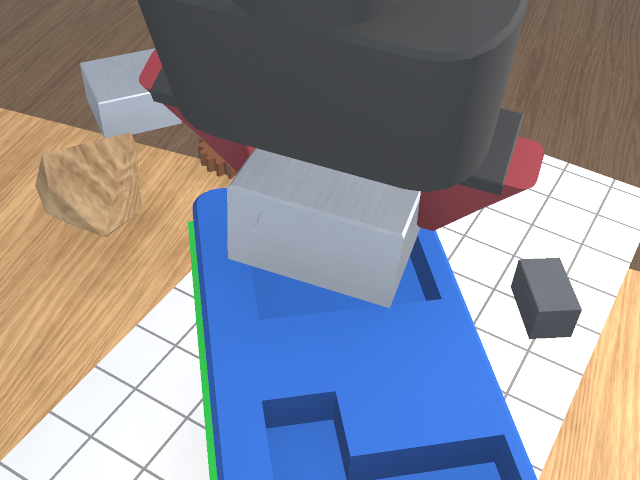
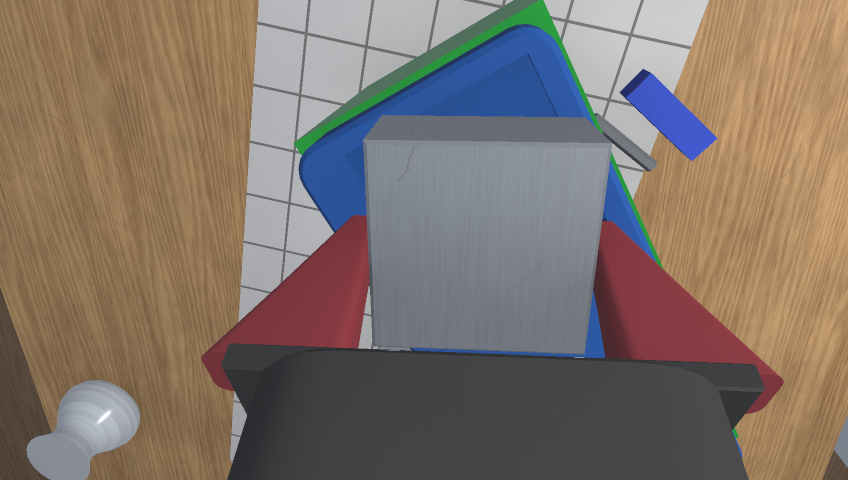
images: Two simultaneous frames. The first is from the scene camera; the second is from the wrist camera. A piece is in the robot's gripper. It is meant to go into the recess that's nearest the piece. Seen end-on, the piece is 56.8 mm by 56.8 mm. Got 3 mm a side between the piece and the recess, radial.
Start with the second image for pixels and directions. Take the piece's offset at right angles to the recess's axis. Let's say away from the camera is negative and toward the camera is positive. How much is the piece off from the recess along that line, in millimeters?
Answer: -1.7 mm

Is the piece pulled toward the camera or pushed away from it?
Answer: pushed

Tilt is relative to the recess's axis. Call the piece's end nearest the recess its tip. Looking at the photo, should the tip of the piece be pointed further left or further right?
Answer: It should be pointed further right.

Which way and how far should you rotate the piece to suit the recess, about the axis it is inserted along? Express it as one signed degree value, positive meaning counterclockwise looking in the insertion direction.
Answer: +29°
